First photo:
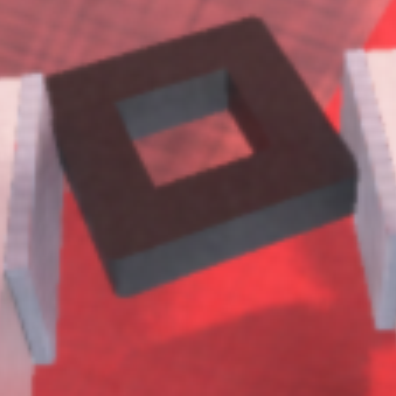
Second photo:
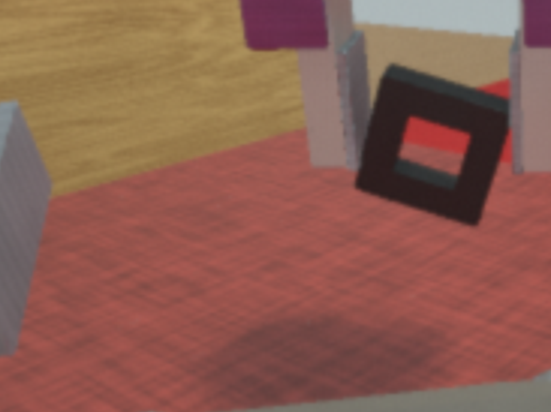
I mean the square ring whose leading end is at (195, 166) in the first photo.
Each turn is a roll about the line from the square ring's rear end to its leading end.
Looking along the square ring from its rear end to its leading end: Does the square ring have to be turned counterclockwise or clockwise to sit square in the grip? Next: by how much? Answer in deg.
Clockwise, 18°

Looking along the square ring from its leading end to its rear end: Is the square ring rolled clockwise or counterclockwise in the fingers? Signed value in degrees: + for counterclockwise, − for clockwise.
-18

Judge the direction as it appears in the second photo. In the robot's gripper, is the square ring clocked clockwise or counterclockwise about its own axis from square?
Clockwise

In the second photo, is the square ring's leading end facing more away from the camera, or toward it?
Toward
